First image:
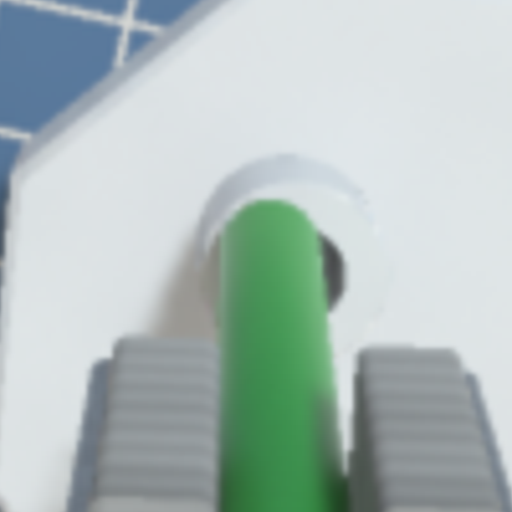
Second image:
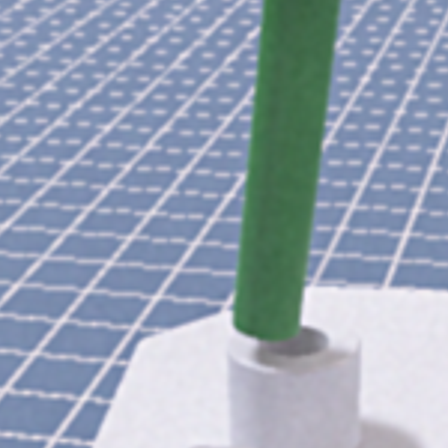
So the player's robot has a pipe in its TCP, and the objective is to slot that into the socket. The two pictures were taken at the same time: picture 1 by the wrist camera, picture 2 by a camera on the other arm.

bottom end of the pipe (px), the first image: (269, 246)
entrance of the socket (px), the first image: (295, 276)
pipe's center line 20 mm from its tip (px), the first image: (274, 343)
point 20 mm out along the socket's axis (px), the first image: (315, 344)
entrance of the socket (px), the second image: (294, 340)
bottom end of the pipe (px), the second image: (265, 324)
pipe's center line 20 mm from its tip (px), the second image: (285, 149)
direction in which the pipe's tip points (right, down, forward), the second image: [-0.12, 0.86, 0.49]
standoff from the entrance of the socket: 2.9 mm
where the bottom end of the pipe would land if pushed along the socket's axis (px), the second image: (266, 349)
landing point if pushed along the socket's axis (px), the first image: (267, 238)
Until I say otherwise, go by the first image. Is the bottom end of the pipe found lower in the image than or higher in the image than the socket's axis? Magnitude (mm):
3.1 mm higher
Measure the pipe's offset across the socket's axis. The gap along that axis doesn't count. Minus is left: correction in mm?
2.1 mm
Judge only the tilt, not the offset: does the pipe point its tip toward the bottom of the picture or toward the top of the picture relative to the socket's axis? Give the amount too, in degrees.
6° up
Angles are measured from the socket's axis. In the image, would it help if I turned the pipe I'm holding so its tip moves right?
No
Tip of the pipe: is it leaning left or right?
Right.
